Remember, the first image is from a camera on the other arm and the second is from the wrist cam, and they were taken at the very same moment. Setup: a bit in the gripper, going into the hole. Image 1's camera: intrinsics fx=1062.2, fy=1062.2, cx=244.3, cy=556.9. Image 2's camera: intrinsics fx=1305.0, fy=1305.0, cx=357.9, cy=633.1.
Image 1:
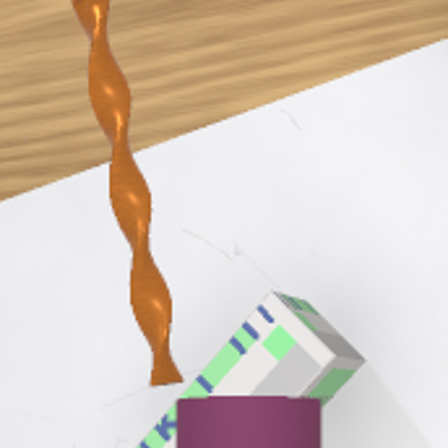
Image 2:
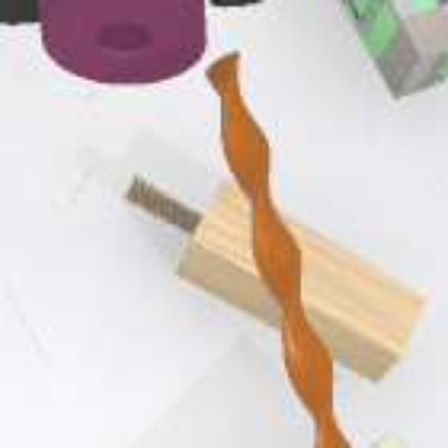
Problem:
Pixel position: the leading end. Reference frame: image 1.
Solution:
(167, 383)

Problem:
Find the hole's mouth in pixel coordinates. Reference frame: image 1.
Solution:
(249, 400)

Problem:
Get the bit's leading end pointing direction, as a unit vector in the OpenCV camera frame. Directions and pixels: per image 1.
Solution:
[0.19, 0.98, 0.08]

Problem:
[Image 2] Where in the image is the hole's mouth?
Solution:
(125, 41)

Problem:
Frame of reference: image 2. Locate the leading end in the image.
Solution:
(222, 64)

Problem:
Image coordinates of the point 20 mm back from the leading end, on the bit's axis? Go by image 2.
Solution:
(285, 282)

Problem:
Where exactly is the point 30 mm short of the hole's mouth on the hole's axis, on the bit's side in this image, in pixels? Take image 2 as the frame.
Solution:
(147, 388)

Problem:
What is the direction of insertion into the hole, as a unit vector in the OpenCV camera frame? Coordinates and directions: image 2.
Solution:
[-0.08, -0.99, 0.12]

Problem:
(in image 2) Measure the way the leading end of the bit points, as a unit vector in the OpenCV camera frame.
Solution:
[-0.27, -0.96, 0.11]

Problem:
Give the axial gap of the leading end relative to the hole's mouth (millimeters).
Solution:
1.7

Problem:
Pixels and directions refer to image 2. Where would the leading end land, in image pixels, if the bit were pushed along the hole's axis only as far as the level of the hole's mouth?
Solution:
(220, 45)

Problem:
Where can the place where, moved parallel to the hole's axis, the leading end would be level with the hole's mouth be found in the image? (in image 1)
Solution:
(167, 401)

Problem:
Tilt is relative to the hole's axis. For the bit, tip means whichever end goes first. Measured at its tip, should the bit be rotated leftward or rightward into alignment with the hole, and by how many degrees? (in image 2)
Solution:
Rightward, 11°

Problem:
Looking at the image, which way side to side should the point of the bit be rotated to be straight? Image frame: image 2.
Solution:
Right

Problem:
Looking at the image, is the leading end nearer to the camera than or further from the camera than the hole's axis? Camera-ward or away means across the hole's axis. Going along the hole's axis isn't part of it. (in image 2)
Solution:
further
